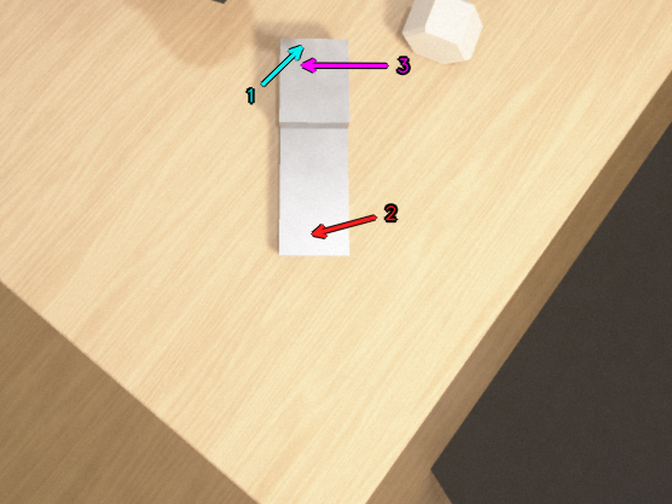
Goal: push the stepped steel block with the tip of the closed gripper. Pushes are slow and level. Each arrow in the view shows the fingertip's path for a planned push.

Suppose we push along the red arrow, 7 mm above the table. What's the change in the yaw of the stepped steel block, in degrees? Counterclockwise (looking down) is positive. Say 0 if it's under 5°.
-18
